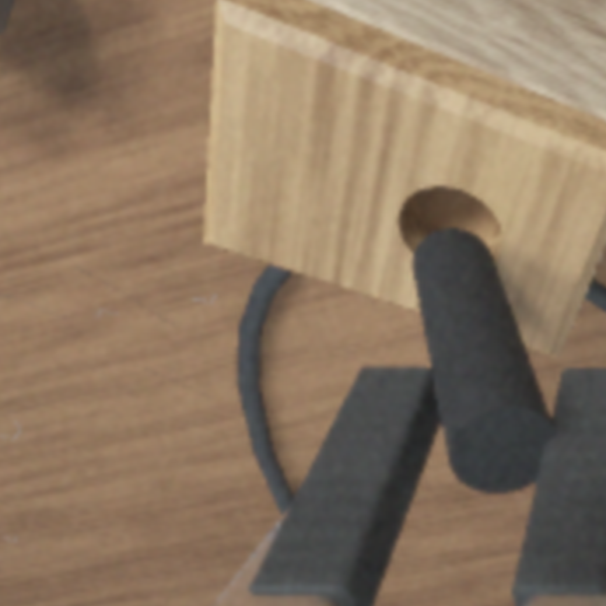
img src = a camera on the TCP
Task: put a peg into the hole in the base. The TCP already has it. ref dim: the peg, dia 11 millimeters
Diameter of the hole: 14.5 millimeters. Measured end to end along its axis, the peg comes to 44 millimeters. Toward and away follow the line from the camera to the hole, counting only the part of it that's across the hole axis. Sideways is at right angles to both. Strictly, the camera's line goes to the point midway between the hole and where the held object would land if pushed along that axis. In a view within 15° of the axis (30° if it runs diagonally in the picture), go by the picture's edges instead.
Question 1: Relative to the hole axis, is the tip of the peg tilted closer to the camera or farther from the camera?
Farther

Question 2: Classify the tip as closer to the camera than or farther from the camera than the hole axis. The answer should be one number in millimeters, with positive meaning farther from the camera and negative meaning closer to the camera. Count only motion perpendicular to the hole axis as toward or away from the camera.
+2.3

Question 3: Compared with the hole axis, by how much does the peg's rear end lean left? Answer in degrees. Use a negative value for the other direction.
-15

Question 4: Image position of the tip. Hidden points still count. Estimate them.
(453, 264)

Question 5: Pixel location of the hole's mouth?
(450, 232)

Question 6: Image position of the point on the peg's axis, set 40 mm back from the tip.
(497, 426)

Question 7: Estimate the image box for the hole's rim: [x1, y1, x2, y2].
[398, 186, 502, 274]

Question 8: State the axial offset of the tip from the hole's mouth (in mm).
3.8 mm
